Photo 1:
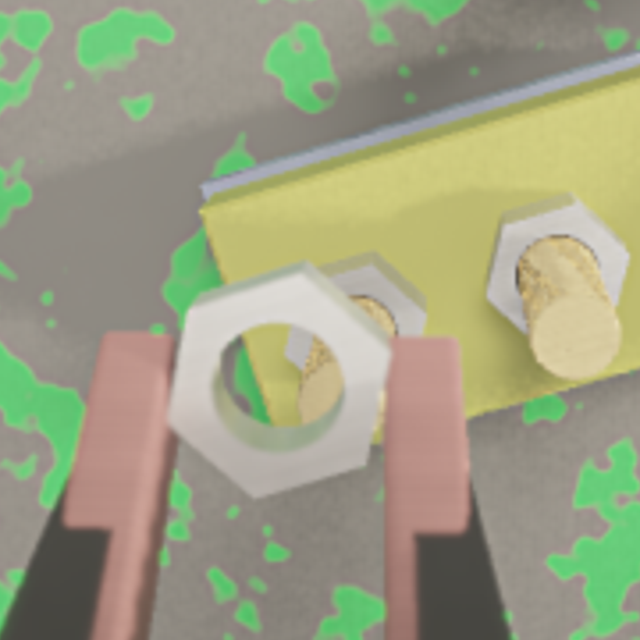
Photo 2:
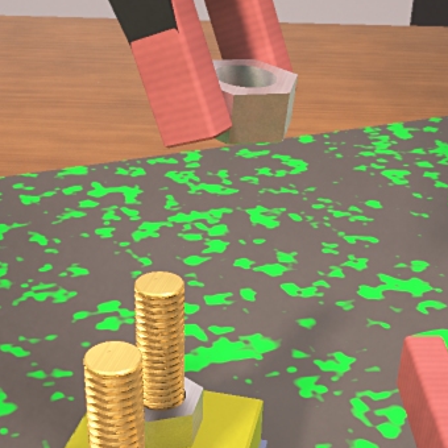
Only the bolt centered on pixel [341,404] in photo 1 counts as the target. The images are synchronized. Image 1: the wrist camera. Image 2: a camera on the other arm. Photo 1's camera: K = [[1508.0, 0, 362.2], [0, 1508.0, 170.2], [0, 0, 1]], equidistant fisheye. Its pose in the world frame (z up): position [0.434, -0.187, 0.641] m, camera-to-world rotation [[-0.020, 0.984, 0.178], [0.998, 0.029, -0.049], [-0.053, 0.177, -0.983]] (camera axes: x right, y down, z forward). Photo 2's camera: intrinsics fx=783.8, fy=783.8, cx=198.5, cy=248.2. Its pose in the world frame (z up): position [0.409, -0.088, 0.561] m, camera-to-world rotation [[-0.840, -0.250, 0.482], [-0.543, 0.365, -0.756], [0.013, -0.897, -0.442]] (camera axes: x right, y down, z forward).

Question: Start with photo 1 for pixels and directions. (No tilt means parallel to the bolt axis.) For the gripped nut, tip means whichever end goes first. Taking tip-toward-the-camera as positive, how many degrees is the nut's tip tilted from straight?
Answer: -6.6 degrees
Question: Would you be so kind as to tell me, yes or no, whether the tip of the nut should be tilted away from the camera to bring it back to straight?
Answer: No
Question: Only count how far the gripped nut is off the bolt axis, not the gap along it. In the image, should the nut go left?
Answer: No
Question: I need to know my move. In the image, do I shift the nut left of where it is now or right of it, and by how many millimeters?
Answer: Right of it, 6.1 mm
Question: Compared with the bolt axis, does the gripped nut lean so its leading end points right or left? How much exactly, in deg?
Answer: 1.2° left
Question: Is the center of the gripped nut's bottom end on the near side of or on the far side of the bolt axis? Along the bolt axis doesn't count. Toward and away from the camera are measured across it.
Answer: Near side
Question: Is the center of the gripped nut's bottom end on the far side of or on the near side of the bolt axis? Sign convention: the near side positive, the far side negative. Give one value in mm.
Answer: 13.9
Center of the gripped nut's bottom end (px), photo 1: (283, 366)
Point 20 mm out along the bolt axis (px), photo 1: (326, 473)
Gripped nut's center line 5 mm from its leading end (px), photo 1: (280, 378)
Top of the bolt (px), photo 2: (159, 282)
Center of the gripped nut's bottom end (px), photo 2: (239, 124)
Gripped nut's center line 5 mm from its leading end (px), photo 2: (242, 96)
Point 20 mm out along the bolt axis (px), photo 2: (158, 186)
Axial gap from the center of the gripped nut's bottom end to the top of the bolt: 33.6 mm
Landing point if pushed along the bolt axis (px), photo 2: (233, 298)
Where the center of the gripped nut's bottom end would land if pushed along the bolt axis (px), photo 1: (316, 269)
